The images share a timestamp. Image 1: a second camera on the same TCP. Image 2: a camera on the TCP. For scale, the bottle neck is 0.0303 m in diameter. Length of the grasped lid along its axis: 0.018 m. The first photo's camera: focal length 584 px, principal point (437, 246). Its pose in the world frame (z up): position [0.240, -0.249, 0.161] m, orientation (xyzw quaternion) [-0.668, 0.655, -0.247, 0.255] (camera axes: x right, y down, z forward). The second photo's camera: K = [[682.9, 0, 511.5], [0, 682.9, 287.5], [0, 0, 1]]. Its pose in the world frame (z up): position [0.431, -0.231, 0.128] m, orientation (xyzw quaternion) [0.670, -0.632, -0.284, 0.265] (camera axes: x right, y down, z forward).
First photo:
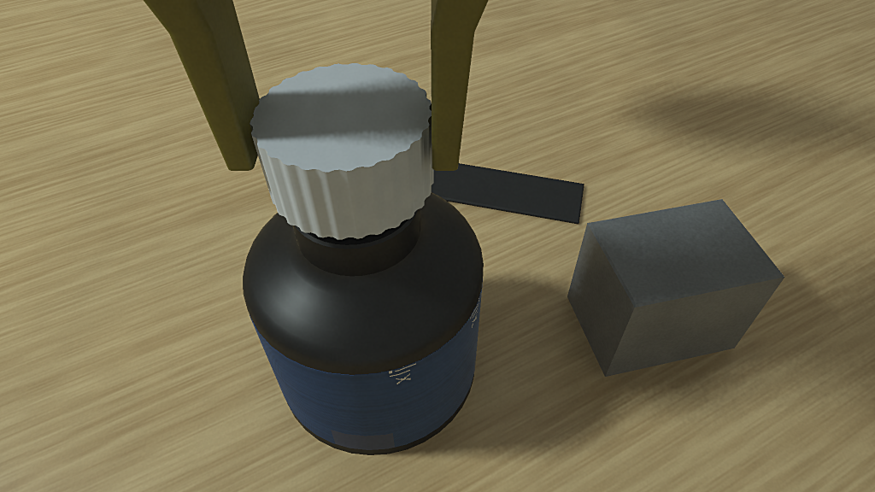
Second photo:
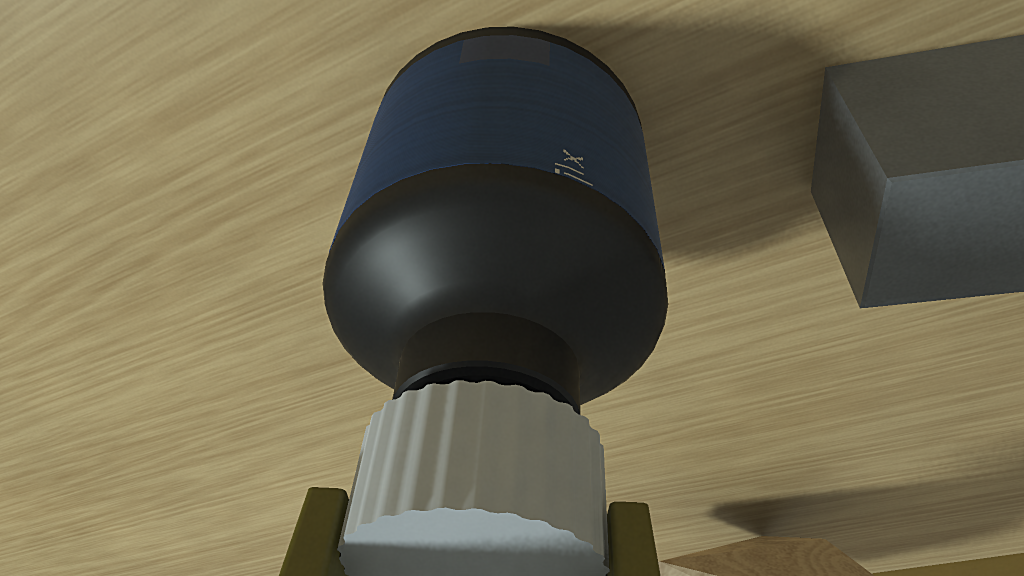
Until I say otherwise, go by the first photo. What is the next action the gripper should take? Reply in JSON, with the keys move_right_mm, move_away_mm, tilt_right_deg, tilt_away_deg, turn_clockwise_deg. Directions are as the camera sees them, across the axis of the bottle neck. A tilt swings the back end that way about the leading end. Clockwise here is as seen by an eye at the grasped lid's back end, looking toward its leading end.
{"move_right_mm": -0.3, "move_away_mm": -0.3, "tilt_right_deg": 0, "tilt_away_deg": 0, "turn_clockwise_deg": 0}
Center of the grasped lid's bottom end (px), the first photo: (352, 179)
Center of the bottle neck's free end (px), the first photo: (354, 198)
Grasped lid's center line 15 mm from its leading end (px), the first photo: (344, 125)
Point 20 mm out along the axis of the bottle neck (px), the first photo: (343, 128)
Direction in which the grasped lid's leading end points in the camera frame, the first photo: [0.01, 0.66, 0.75]
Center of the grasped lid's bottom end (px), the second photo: (484, 452)
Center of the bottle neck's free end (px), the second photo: (485, 422)
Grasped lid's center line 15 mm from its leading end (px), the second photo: (475, 547)
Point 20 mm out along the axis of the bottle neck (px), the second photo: (474, 545)
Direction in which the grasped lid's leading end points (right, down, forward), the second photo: [0.05, -0.71, 0.70]
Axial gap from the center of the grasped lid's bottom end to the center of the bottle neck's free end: 5.5 mm
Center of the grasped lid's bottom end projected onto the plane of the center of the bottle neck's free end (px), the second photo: (486, 421)
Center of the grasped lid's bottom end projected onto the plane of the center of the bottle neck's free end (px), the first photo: (355, 197)
